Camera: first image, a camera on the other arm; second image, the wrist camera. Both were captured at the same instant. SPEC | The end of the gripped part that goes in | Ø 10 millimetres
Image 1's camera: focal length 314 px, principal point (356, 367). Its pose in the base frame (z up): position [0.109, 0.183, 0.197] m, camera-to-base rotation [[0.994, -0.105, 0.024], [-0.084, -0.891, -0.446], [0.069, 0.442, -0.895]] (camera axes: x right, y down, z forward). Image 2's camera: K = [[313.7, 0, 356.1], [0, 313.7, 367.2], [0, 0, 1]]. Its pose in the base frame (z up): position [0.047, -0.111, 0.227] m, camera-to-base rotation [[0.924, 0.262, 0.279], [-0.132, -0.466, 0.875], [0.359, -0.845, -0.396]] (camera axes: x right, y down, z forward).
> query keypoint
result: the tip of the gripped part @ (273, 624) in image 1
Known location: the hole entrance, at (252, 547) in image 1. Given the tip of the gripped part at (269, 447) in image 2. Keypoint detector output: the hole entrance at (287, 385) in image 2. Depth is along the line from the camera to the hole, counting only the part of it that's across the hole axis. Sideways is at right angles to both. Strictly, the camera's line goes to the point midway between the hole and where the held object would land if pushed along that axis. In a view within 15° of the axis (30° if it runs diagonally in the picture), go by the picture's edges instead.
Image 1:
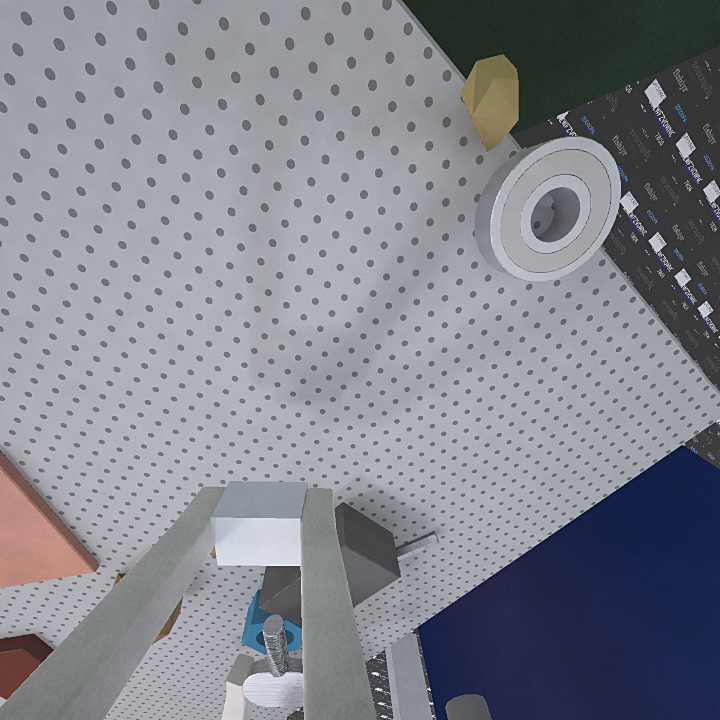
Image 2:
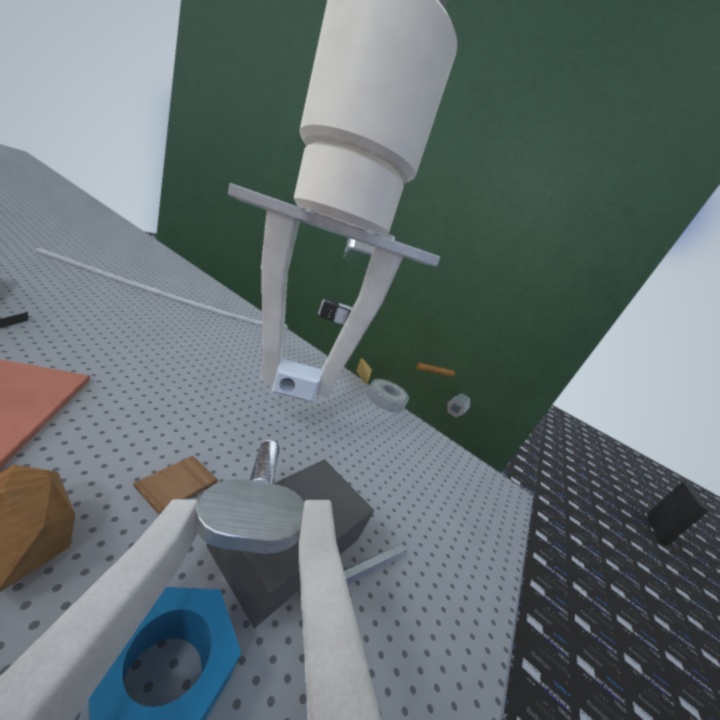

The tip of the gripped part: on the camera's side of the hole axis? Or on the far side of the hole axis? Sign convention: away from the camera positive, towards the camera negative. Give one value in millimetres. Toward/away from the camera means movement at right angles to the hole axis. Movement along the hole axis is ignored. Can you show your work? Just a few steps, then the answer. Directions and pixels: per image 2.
Image 2: tip at (269, 447), hole at (287, 385)
Image 1: tip at (273, 624), hole at (252, 547)
Let g be the gap along the axis, d the offset away from image 2's camera, and s the offset to the right in image 2
s ≈ 3.0 mm
In image 2 it looks 32.3 mm out along the axis: 0.41 g + 0.91 d - 0.02 s = 32.3
In image 1 it looks 33.9 mm out along the axis: 0.68 g - 0.71 d + 0.21 s = 33.9
Solving: g = 58.5 mm, d = 9.2 mm
=> 9.2
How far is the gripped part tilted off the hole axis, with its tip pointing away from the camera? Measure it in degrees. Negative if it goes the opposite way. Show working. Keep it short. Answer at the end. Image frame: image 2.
If it were straight, the gripped part would be seen about 35° from end-on
It's seen about 34° from end-on
Its rear end leans 35 - 34 = 1° towards the camera, so its tip points away from the camera
=> 1
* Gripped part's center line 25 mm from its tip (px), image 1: (278, 659)
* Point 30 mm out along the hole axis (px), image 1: (258, 602)
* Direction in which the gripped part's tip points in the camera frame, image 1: [-0.03, -0.95, -0.31]
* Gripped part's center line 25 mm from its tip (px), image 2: (261, 480)
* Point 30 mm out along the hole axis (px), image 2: (279, 404)
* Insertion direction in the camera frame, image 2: [-0.06, -0.33, 0.94]
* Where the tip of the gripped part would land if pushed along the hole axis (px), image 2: (287, 398)
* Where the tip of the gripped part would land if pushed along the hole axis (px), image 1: (264, 527)
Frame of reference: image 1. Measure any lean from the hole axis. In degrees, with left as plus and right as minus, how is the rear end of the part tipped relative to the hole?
-3°
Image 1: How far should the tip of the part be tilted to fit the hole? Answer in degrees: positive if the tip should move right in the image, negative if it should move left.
+3°
